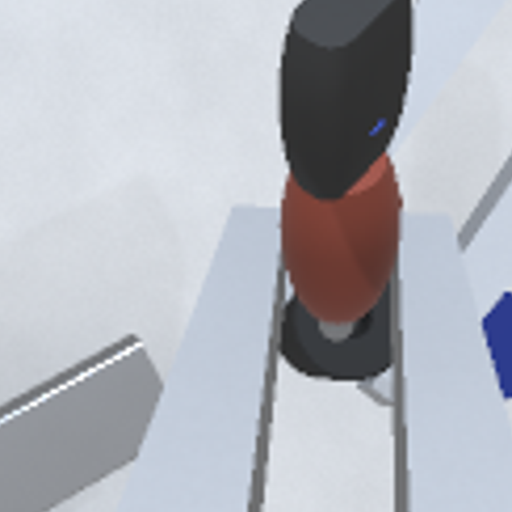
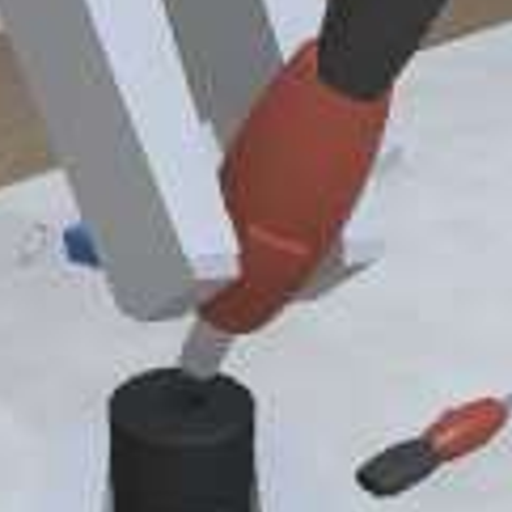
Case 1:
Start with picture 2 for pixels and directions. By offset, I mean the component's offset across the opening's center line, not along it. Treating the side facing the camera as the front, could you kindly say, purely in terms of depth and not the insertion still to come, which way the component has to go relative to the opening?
Toward the front
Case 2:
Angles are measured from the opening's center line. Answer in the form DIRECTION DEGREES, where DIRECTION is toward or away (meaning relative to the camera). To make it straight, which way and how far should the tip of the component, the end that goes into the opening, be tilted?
toward 15
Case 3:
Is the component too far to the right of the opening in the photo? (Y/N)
Y
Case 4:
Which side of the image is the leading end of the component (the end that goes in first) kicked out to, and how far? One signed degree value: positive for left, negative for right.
19°
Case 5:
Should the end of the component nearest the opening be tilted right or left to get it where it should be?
right
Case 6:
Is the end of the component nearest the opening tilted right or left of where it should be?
left
